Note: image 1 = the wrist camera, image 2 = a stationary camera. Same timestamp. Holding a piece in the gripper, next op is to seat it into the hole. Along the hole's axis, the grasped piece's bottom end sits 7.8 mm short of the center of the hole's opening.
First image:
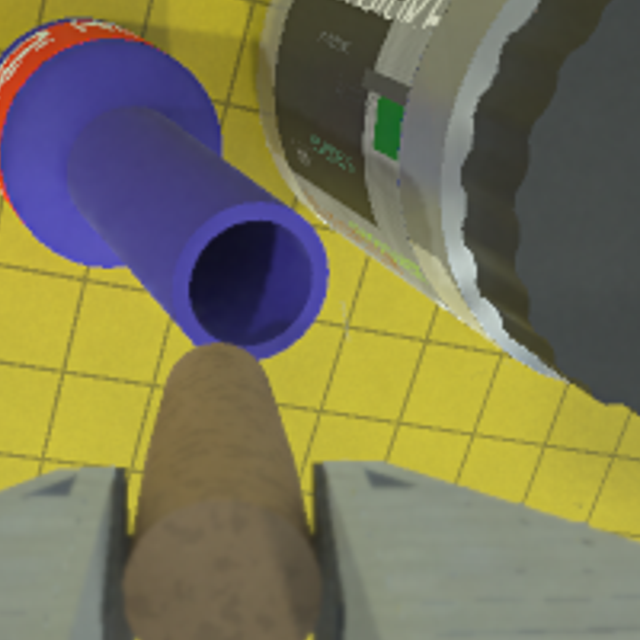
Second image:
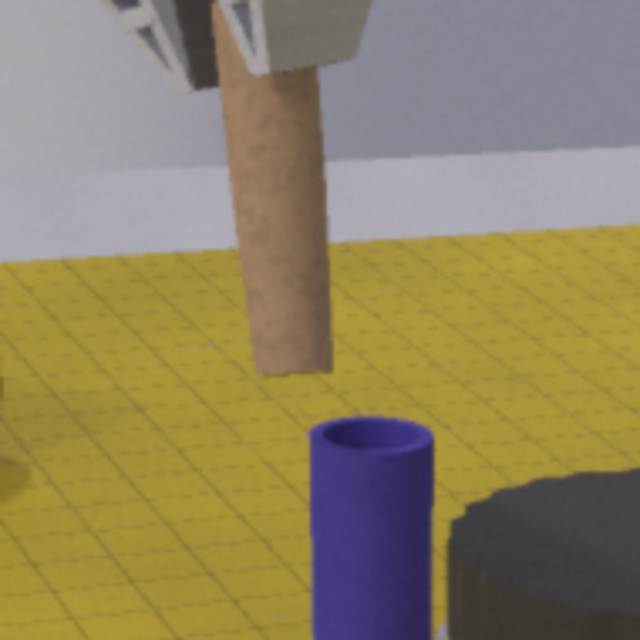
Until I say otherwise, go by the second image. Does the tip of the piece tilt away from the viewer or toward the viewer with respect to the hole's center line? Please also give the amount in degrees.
18° toward
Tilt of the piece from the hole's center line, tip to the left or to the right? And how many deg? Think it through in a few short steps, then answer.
Tip at (294, 373)
30 mm back along its center line: (273, 133)
If it were straight, that would be at (290, 137)
The difference has a component of 17.6 px to the left
At about 8.13 px/mm, that's 17.6 / 8.13 = 2.2 mm
Its back end leans asin(2.2 / 30) = 4° that way, so its tip points to the right
So: 4° right
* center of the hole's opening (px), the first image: (251, 284)
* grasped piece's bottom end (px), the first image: (217, 394)
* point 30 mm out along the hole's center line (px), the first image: (374, 398)
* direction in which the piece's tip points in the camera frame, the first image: [0.01, -0.35, 0.94]
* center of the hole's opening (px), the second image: (371, 434)
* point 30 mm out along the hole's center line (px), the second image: (369, 203)
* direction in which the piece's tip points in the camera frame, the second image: [0.06, 0.99, 0.16]
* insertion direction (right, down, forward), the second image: [-0.06, 0.90, 0.44]
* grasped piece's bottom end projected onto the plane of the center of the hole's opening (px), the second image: (296, 432)
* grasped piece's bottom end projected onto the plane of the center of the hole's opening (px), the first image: (193, 365)
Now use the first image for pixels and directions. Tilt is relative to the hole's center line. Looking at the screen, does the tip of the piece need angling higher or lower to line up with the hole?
Higher
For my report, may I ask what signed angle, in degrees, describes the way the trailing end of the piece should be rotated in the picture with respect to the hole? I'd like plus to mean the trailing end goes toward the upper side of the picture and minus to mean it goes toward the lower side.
-6°
